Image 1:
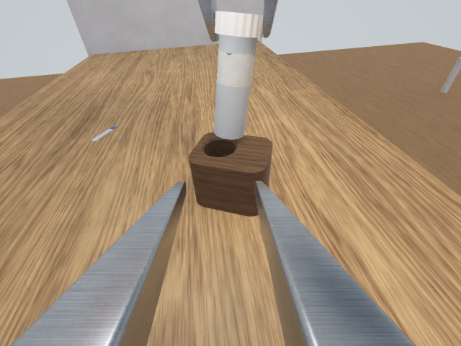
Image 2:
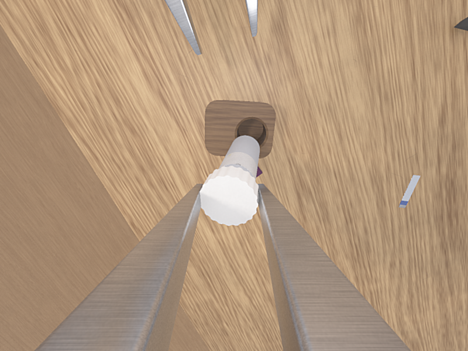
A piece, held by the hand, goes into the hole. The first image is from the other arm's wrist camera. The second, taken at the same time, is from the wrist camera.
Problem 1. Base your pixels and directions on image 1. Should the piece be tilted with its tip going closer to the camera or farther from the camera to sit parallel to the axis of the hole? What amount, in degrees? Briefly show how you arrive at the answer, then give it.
If it were straight, the piece would be seen about 60° from end-on
It's seen about 65° from end-on
Its rear end leans 65 - 60 = 5° farther from the camera, so its tip points closer to the camera
=> 5° farther
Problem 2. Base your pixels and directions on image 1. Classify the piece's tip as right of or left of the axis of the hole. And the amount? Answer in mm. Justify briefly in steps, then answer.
Tip at (228, 133), hole at (219, 146)
Gap along the axis ≈ 5.8 mm
Pushed straight in, it lands at (229, 139)
Its miss has a component of 10.1 px right
Scale that way ≈ 1.09 px/mm
Offset = 10.1 / 1.09 = 9.3 mm
=> 9.3 mm right
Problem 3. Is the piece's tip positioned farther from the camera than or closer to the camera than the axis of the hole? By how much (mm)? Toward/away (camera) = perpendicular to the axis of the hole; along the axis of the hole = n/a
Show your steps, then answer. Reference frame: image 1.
Tip at (228, 133), hole at (219, 146)
Gap along the axis ≈ 5.8 mm
Pushed straight in, it lands at (229, 139)
Its miss has a component of 6.7 px farther from the camera
Scale that way ≈ 0.59 px/mm
Offset = 6.7 / 0.59 = 11.4 mm
=> 11.4 mm farther
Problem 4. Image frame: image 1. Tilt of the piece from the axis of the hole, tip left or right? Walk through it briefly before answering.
Tip at (228, 133)
50 mm back along its center line: (234, 75)
If it were straight, that would be at (226, 77)
The difference has a component of 8.6 px right
At about 1.27 px/mm, that's 8.6 / 1.27 = 6.8 mm
Its rear end leans asin(6.8 / 50) = 8° that way, so its tip points left
=> Left
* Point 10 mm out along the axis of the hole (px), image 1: (218, 136)
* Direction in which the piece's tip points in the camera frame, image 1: [-0.08, 0.82, 0.56]
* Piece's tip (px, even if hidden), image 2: (245, 149)
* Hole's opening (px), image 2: (251, 134)
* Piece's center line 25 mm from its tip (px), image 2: (242, 159)
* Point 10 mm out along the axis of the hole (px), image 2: (251, 135)
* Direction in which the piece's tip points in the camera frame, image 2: [0.16, -0.45, 0.88]
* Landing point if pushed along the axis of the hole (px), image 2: (245, 148)
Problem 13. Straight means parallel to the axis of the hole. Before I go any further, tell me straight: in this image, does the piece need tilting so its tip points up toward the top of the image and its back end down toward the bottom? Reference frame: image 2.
No
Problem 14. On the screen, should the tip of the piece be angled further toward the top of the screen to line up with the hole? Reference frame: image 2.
No
